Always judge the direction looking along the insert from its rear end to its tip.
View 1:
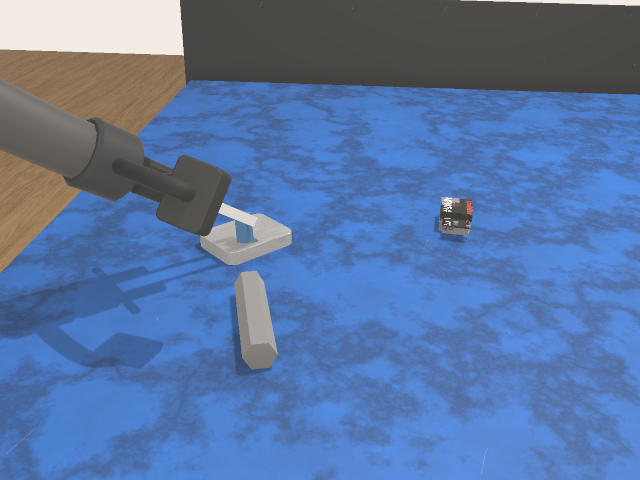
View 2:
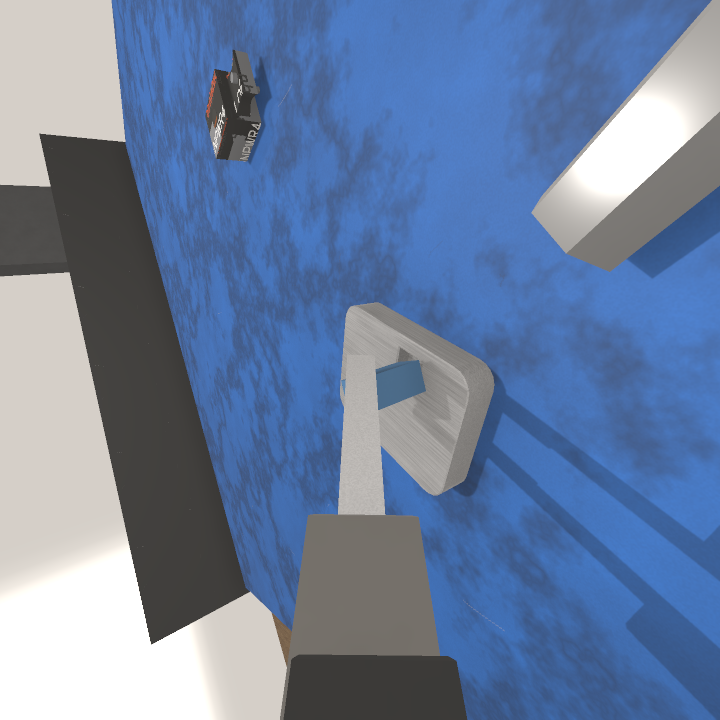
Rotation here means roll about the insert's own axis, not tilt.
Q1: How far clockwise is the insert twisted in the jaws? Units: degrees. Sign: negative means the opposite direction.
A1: -30
